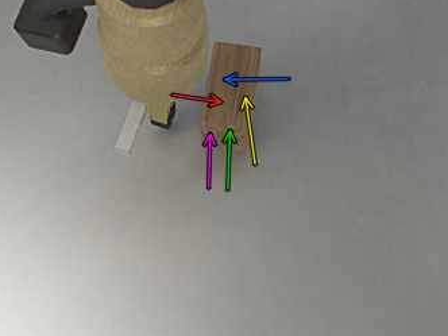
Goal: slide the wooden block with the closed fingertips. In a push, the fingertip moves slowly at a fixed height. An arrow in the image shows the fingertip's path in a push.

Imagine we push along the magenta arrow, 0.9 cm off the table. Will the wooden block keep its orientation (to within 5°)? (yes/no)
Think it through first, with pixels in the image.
The push goes from (208, 187) to (210, 134).
In the image, it goes mostly up.
The center of mass is at (231, 96). Projected to the push's height, it's at (230, 104).
The push's line passes left of the center of mass.
Pushing up, left of the center of mass, turns it clockwise.
Answer: no
